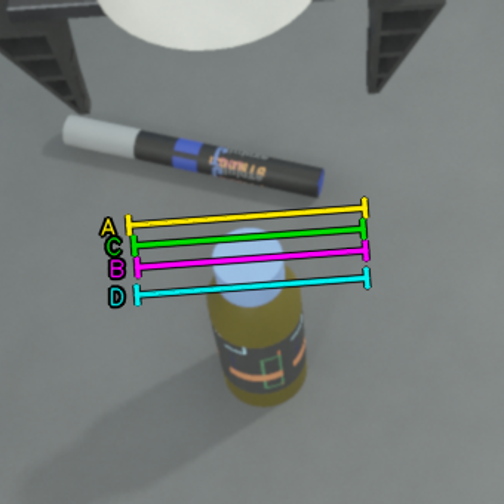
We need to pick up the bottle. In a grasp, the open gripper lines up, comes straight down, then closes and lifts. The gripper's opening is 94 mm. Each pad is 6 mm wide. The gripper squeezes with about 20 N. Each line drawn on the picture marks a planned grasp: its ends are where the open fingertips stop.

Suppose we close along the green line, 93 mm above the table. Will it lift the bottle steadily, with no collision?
No
